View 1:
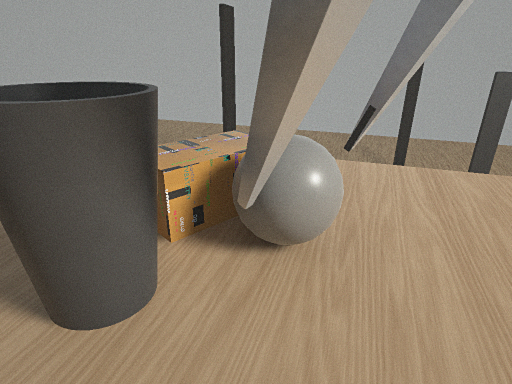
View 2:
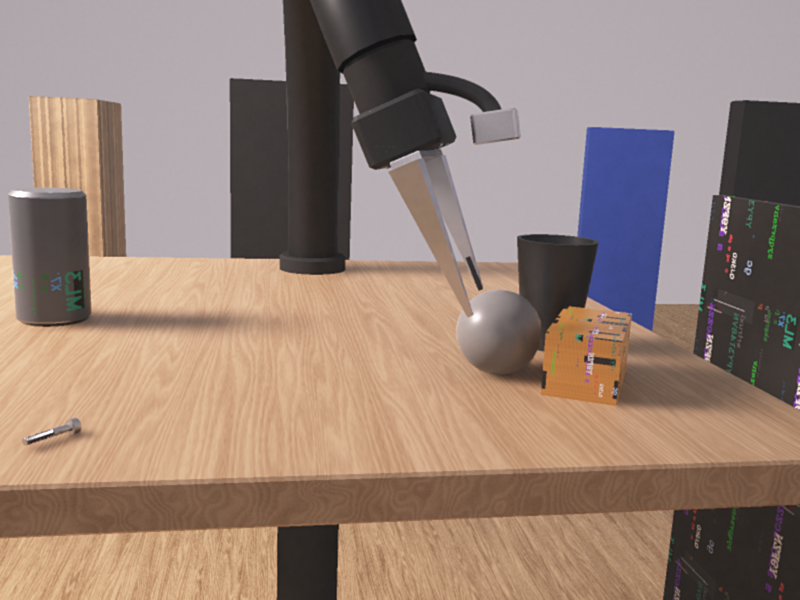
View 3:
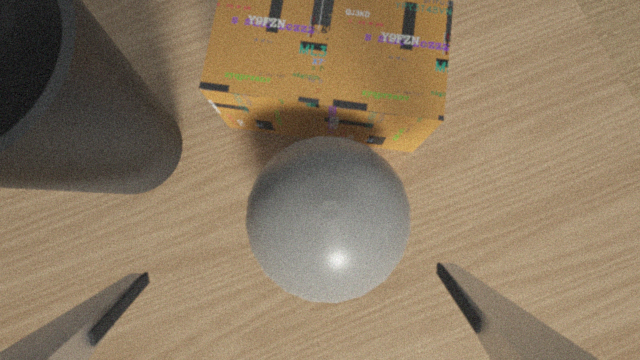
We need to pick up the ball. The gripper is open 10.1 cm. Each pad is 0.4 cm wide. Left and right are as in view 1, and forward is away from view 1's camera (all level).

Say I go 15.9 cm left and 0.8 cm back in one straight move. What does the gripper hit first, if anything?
The ball
